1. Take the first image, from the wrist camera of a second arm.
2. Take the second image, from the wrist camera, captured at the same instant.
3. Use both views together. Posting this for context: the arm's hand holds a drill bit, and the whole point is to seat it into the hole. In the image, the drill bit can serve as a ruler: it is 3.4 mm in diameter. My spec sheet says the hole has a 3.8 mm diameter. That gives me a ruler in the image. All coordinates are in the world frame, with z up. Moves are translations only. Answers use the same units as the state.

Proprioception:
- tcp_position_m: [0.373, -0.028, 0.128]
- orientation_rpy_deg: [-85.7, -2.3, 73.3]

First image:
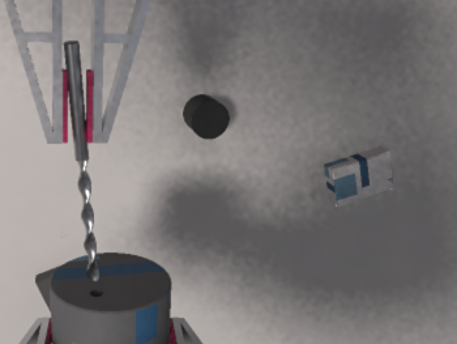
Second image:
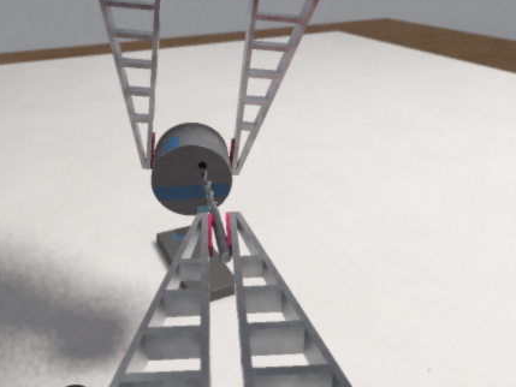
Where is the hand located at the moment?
[0.373, -0.028, 0.128]
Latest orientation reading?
[-85.7, -2.3, 73.3]
